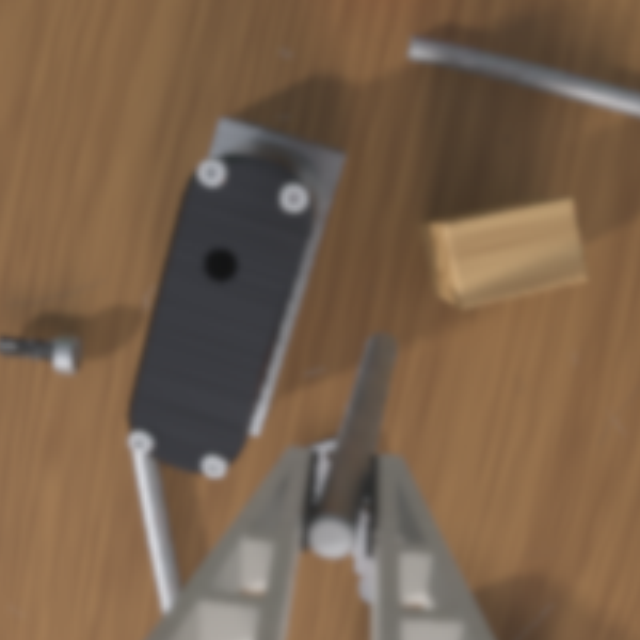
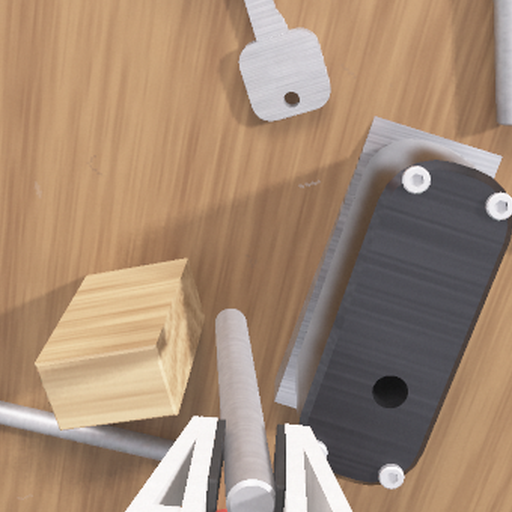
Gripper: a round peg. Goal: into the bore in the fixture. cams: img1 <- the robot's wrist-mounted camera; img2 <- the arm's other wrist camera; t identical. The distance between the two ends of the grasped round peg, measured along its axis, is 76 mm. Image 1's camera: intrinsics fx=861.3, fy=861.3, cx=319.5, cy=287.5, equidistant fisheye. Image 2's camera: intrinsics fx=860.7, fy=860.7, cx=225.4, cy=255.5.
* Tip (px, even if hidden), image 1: [382, 346]
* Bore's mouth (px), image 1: [220, 265]
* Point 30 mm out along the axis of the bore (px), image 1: [191, 302]
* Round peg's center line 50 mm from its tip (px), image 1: [354, 451]
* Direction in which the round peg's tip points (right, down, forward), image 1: [0.16, -0.27, 0.95]
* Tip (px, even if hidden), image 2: [230, 322]
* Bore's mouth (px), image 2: [390, 392]
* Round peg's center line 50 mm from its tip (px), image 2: [242, 420]
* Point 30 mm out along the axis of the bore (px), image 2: [409, 457]
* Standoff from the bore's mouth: 3.2 mm
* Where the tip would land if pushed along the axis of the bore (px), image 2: [231, 317]
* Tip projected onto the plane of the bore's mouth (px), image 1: [382, 341]
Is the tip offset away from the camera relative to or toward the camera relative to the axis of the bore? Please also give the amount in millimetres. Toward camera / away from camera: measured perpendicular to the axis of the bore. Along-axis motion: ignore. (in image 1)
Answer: Away, 5.5 mm
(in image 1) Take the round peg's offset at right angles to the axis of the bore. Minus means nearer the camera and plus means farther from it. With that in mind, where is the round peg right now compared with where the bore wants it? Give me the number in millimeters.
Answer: +5.5 mm
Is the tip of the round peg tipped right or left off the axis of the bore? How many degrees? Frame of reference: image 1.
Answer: Right, 4.7°
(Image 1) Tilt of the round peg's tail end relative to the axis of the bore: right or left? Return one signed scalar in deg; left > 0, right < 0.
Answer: 4.7
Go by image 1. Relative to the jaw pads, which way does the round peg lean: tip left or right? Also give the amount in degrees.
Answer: Right, 5.3°
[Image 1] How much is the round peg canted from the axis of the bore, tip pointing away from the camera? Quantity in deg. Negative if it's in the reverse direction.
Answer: -3.0
